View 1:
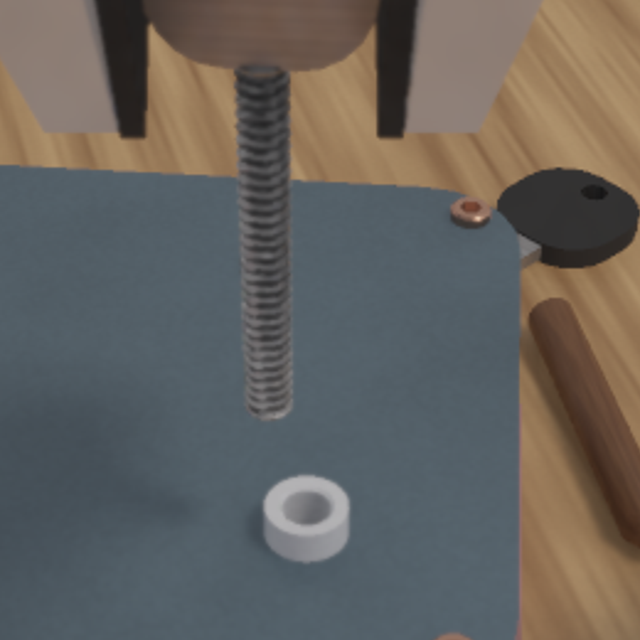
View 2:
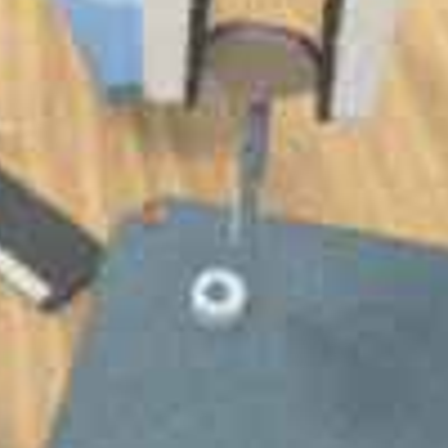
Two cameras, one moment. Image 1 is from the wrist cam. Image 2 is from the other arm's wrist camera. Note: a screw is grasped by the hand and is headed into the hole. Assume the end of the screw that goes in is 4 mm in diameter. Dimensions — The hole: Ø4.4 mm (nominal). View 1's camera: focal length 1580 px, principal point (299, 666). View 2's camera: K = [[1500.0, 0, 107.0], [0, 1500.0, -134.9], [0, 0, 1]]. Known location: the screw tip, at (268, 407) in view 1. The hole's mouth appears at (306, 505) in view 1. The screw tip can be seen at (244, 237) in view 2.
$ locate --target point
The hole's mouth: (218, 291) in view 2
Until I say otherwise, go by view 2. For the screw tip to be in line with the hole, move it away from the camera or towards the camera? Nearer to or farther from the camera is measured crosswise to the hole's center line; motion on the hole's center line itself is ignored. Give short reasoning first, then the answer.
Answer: View 2: tip at (244, 237), hole at (218, 291)
View 1: tip at (268, 407), hole at (306, 505)
Let g be the gap along the axis, d the offset away from view 2's camera, and s the offset to the right in view 2
s ≈ 3.2 mm
In view 2 it looks 7.9 mm out along the axis: 0.61 g + 0.79 d - 0.01 s = 7.9
In view 1 it looks 8.0 mm out along the axis: 0.72 g - 0.7 d - 0.01 s = 8.0
Solving: g = 11.9 mm, d = 0.8 mm
=> towards
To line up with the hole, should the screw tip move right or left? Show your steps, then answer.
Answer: Tip at (244, 237), hole at (218, 291)
Gap along the axis ≈ 12.0 mm
Pushed straight in, it lands at (240, 289)
Its miss has a component of 21.2 px right
Scale that way ≈ 6.67 px/mm
Offset = 21.2 / 6.67 = 3.2 mm
=> left
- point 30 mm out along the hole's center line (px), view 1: (308, 212)
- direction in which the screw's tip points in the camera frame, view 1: [0.00, 0.64, 0.76]
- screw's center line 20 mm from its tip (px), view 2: (253, 143)
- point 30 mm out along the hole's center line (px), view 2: (229, 154)
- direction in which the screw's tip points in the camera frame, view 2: [0.00, 0.80, 0.60]
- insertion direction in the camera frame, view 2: [0.00, 0.80, 0.60]
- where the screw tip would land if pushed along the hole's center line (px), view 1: (270, 511)
